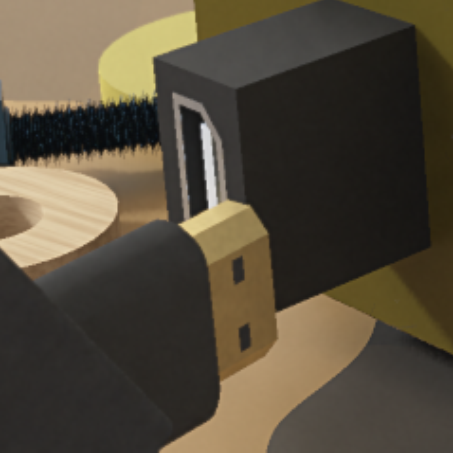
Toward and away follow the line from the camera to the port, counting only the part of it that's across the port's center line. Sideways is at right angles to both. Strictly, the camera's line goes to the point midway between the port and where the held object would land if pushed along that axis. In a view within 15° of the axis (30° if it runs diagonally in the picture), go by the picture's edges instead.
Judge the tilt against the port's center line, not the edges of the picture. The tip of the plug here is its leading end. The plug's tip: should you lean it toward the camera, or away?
toward
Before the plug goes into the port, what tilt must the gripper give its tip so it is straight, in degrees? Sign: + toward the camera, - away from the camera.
+9°
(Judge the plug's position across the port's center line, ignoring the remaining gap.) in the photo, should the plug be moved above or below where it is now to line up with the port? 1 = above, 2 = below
1
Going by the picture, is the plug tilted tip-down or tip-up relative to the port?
tip-up
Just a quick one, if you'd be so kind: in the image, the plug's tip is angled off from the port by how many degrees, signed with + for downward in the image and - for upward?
-4°
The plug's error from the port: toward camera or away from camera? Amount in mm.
Toward camera, 3.4 mm.
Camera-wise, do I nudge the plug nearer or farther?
farther
